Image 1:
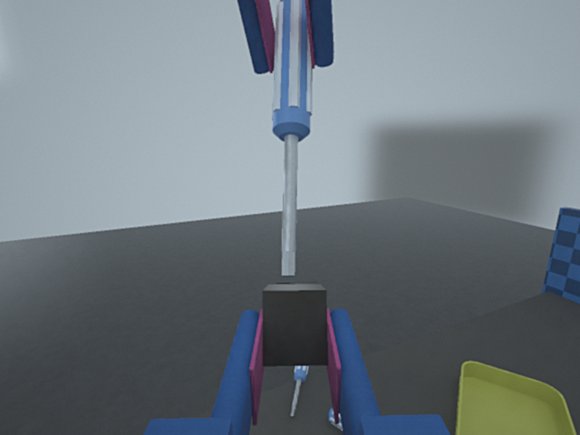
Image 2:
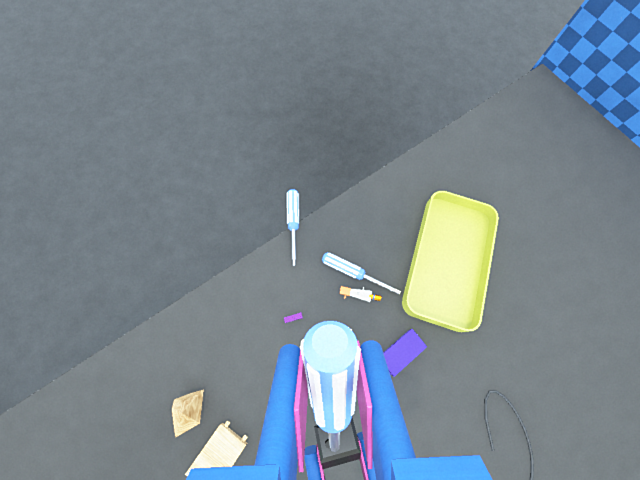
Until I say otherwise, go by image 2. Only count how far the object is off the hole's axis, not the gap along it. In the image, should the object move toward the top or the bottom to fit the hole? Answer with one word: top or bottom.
top

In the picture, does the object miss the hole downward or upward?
It misses downward in the picture.

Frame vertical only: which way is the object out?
Toward the bottom

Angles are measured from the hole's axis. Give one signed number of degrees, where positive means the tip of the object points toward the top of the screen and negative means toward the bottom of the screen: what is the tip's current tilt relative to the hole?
-3

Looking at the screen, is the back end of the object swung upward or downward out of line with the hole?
upward

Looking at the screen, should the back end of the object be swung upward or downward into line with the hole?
downward

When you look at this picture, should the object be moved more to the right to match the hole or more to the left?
left
